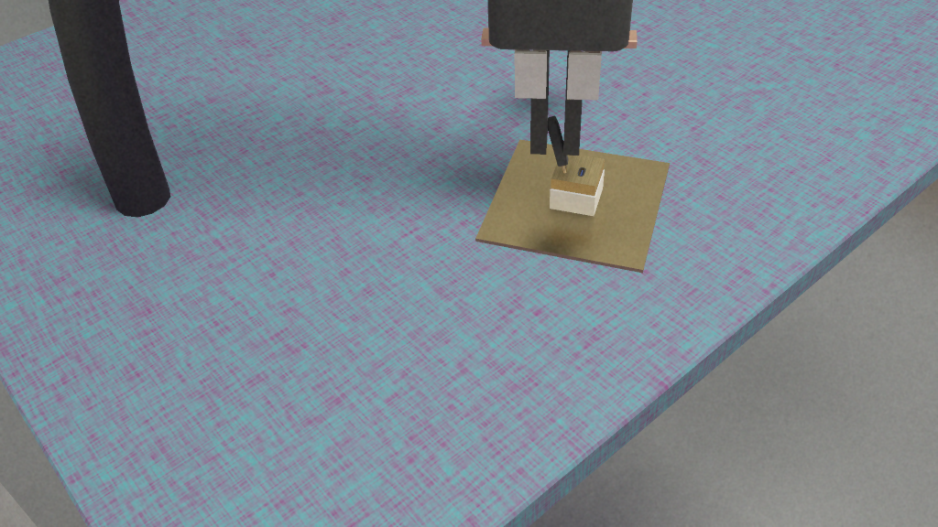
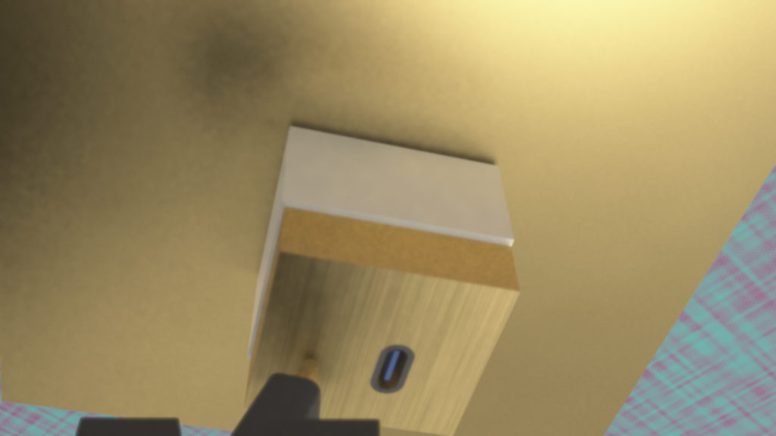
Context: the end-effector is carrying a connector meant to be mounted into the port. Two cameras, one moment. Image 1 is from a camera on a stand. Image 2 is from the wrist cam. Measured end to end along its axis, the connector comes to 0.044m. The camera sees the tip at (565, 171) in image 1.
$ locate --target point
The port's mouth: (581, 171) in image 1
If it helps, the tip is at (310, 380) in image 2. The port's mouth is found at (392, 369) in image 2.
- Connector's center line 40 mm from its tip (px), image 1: (552, 123)
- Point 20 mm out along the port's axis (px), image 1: (582, 151)
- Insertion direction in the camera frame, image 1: [0.05, 0.70, 0.71]
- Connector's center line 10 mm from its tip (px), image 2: (287, 419)
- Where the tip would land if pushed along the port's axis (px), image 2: (310, 374)
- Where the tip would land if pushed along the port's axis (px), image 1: (565, 172)

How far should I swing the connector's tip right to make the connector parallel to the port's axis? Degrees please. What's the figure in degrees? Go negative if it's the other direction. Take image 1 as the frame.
-16

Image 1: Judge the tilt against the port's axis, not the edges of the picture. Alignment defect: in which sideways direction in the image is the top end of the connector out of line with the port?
Left

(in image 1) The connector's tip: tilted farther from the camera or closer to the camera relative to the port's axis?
Closer

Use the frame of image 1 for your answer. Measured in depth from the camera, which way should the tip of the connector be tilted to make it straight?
Away from the camera

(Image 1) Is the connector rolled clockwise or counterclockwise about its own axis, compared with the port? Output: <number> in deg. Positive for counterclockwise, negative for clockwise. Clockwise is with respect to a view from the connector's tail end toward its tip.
12

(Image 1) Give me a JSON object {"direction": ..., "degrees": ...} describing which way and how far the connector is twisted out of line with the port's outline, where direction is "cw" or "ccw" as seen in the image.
{"direction": "ccw", "degrees": 12}

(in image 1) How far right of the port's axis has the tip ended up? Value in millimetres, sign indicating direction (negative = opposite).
-12.3

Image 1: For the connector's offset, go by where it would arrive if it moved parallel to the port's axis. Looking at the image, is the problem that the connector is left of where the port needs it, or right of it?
It's left of it.
